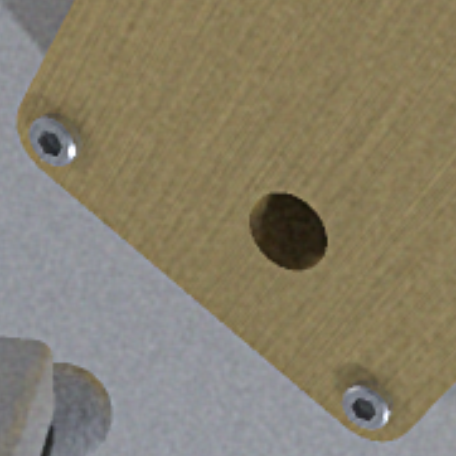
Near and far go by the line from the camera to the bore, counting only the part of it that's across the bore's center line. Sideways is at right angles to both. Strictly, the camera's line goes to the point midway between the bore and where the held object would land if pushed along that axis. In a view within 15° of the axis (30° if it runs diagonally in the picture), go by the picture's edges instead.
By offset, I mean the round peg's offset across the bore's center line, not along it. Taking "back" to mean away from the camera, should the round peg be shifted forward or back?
back
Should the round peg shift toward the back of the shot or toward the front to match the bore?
Toward the back
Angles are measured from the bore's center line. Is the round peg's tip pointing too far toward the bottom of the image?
Yes
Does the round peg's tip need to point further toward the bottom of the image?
No
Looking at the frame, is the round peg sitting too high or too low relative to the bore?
Too high
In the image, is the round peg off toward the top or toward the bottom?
Top
